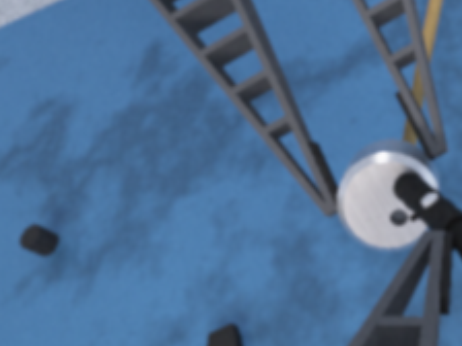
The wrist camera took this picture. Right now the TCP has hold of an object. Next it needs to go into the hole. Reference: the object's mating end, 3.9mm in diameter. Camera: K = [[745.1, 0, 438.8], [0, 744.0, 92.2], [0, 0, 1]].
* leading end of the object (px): [401, 181]
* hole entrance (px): [399, 217]
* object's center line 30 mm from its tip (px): [447, 221]
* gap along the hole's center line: 2.4 mm
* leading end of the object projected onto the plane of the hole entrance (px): [401, 178]
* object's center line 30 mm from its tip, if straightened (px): [396, 223]
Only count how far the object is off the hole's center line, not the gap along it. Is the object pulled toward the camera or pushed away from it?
pulled
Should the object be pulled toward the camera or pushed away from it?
pushed
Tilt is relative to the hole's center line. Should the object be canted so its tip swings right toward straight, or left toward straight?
Right
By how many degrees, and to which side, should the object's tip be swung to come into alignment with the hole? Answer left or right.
20 degrees, right
